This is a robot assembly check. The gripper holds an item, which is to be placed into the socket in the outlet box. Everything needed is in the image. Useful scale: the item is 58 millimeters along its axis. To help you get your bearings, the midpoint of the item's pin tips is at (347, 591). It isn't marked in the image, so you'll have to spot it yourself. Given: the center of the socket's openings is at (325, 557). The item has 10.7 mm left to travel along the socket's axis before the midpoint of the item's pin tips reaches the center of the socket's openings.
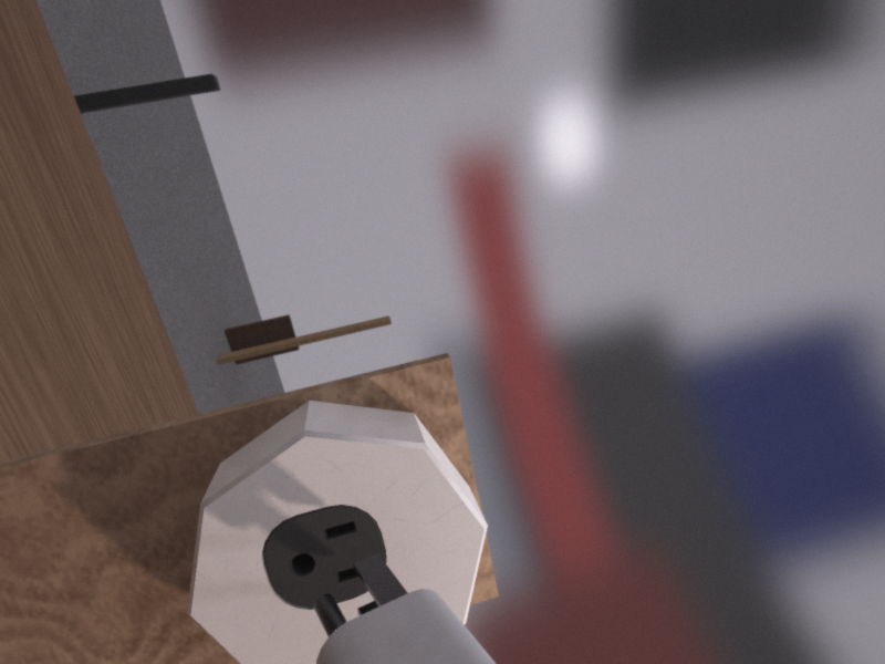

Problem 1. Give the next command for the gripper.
Tilt the item's tail end 21 deg left, pivoting on its tip. Twist it 8 deg counterclockwise, as seen from its tail end. Shift the item 0.0052 m left and 0.0018 m toward the camera. Then guide it straight in.
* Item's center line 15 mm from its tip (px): (373, 635)
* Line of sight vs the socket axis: 34 deg
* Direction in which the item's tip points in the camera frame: [-0.52, -0.22, 0.83]
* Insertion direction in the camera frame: [-0.18, -0.21, 0.96]
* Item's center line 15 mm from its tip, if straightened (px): (348, 639)
